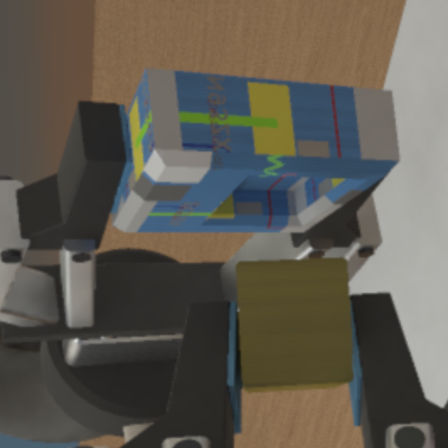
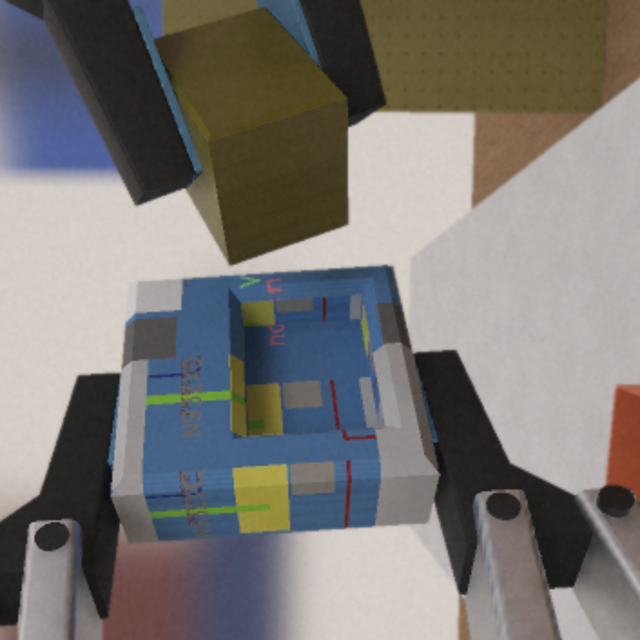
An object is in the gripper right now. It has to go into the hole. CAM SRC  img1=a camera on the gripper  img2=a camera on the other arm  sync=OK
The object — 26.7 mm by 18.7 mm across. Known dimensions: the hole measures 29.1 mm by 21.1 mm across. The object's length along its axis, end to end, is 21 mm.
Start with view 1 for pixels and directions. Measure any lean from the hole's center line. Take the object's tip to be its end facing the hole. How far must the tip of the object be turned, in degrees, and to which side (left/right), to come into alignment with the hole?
3 degrees, left
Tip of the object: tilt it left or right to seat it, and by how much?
Left by 3°
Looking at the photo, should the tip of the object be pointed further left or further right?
It should be pointed further left.
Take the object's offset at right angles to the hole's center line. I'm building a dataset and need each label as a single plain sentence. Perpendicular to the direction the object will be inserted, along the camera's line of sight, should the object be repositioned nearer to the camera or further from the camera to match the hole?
It should be repositioned further from the camera.
